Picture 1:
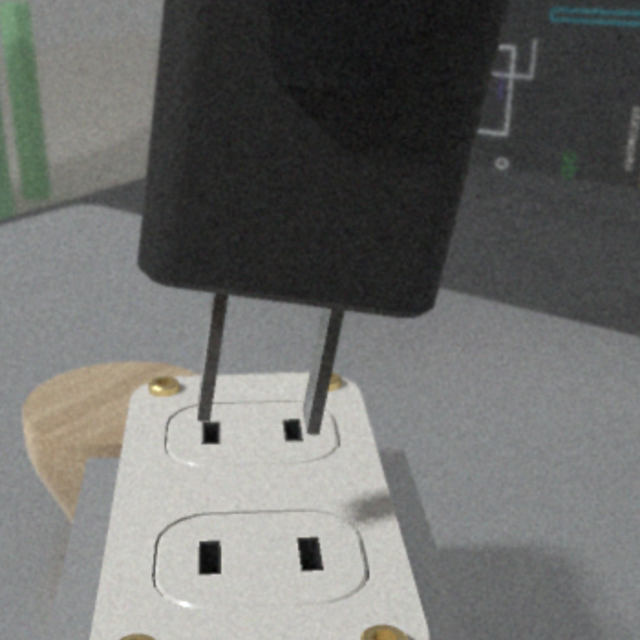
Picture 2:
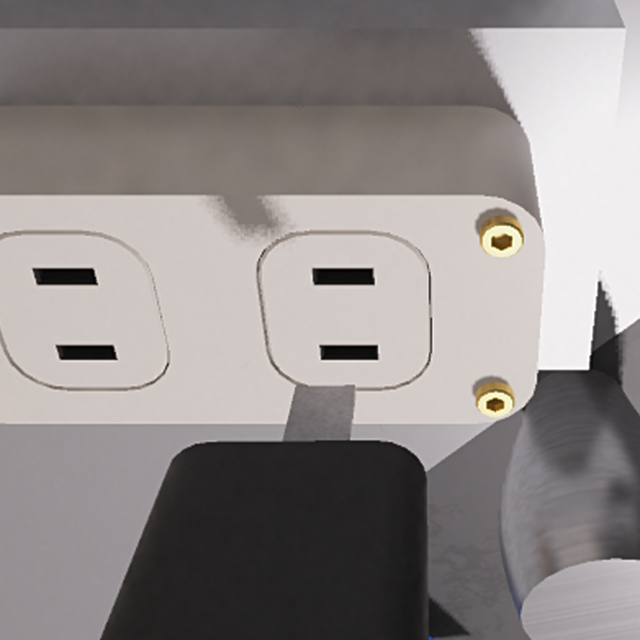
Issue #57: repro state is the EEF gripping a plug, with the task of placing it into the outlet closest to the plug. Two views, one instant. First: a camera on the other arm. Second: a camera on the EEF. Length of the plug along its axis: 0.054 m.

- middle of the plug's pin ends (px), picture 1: [257, 418]
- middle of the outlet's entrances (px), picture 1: [259, 555]
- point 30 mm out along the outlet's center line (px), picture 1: [255, 333]
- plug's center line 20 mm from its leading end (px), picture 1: [285, 255]
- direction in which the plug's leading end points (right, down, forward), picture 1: [-0.15, 0.86, 0.48]
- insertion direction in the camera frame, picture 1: [0.02, 0.88, 0.48]
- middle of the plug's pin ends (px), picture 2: [329, 437]
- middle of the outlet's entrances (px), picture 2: [346, 315]
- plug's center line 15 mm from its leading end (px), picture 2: [311, 545]
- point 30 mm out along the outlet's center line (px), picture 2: [317, 523]
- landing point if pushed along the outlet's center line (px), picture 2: [346, 315]
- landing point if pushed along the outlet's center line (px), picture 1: [260, 555]

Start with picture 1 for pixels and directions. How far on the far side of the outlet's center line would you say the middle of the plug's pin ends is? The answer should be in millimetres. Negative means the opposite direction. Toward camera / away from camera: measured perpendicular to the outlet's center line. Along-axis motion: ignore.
0.0

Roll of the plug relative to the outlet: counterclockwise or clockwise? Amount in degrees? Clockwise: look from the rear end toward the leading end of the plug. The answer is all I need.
0°

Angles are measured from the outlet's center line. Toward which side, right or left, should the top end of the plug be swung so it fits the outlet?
left

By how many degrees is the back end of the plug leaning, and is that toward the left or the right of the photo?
10°, toward the right.

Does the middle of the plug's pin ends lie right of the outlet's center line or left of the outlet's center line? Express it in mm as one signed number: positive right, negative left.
0.0

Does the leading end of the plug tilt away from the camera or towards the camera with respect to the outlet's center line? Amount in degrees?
0°

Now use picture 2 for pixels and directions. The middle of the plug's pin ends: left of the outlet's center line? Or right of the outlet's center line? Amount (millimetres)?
0.0 mm
